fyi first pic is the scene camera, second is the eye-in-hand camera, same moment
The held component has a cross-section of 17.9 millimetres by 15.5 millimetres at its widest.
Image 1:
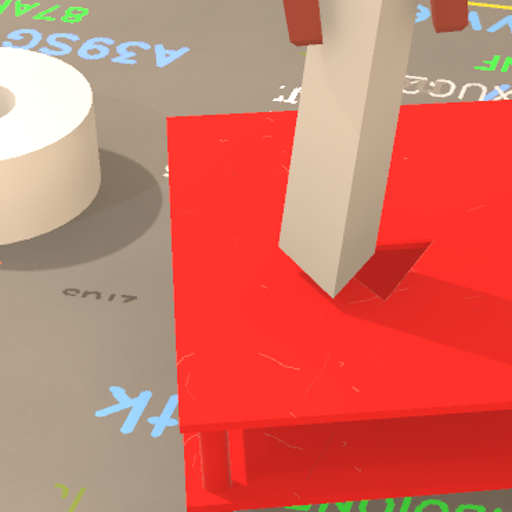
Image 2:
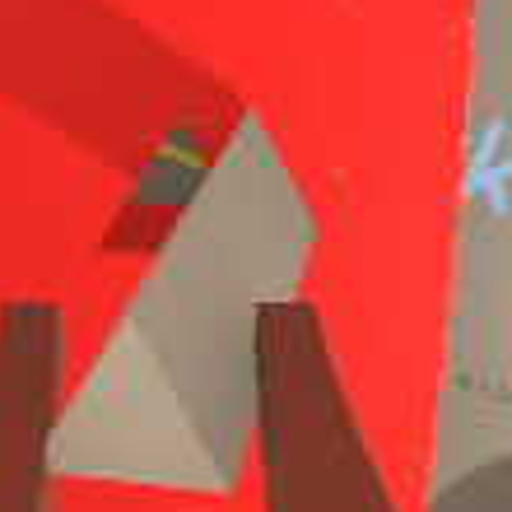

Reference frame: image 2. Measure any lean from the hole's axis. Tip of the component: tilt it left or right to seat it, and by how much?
Left by 9.2°
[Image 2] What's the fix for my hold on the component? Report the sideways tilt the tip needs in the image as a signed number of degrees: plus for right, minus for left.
-9.2°
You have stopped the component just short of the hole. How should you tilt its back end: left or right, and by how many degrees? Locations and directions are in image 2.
Right, 9.2°
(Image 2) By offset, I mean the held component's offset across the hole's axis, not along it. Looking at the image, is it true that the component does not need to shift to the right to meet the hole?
Yes
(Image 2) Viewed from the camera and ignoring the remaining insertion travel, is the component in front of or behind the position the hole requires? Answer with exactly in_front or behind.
in_front
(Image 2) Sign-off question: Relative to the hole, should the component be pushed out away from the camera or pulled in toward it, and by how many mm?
Out away from the camera, 4.6 mm
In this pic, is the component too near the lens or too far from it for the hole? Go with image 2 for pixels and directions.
Too near
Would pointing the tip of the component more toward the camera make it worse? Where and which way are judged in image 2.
No
